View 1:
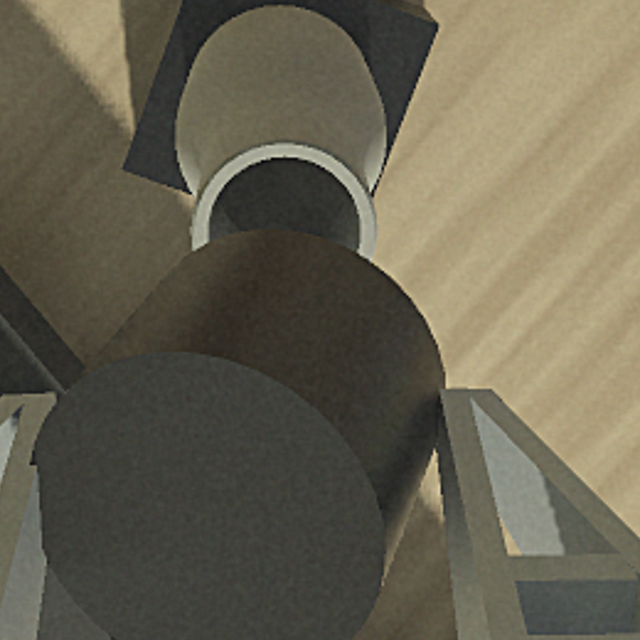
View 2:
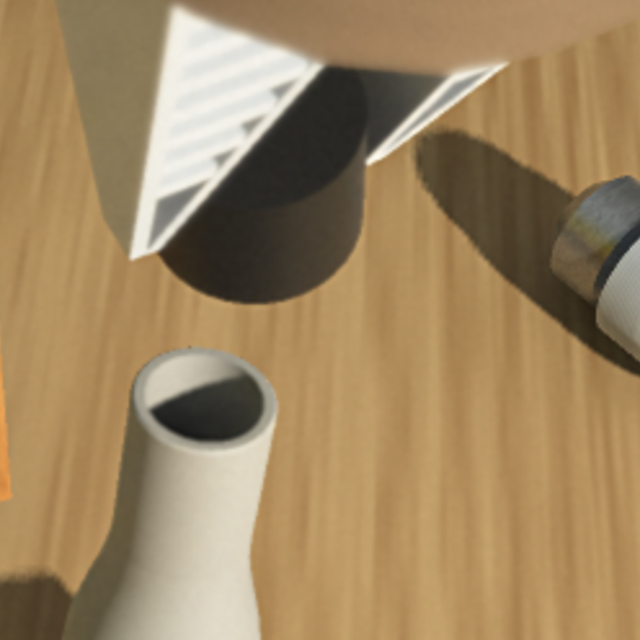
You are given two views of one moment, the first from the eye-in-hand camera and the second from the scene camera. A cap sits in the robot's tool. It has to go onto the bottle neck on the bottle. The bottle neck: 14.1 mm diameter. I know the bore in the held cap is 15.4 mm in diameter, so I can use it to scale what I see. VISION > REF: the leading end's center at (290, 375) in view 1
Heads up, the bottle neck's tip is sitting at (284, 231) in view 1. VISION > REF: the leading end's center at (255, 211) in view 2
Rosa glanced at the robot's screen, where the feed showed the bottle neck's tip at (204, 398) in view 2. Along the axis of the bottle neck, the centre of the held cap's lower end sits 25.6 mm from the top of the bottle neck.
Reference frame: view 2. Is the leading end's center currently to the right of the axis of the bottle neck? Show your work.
Leading end at (255, 211), bottle neck at (204, 398)
Gap along the axis ≈ 25.6 mm
Pushed straight on, it lands at (218, 412)
Its miss has a component of 16.5 px to the right
Scale that way ≈ 10.56 px/mm
Offset = 16.5 / 10.56 = 1.6 mm
Final answer: Yes
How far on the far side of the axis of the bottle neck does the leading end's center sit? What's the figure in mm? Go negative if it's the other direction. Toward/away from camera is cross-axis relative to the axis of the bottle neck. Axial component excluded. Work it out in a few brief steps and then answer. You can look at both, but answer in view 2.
View 2: leading end at (255, 211), bottle neck at (204, 398)
View 1: leading end at (290, 375), bottle neck at (284, 231)
Let g be the gap along the axis, d the offset away from view 2's camera, and s the offset to the right in view 2
s ≈ 1.6 mm
In view 2 it looks 16.8 mm out along the axis: 0.7 g + 0.72 d = 16.8
In view 1 it looks 8.5 mm out along the axis: 0.25 g - 0.68 d + 0.69 s = 8.5
Solving: g = 25.5 mm, d = -1.5 mm
Final answer: -1.5
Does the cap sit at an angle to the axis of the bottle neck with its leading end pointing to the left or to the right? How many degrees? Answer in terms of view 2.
Right, 6°
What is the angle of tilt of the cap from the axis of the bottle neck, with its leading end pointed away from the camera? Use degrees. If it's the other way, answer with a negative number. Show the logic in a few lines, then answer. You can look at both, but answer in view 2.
If it were straight, the cap would be seen about 49° from end-on
It's seen about 31° from end-on
Its back end leans 49 - 31 = 18° nearer to the camera, so its leading end points further from the camera
Final answer: 18
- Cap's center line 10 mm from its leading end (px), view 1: (237, 462)
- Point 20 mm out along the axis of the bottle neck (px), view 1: (287, 311)
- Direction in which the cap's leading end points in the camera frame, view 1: [0.28, -0.31, 0.91]
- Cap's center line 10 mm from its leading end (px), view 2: (252, 149)
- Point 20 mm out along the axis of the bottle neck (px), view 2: (231, 243)
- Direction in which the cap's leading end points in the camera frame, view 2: [0.05, 0.50, 0.86]
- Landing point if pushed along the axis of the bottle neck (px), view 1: (286, 259)
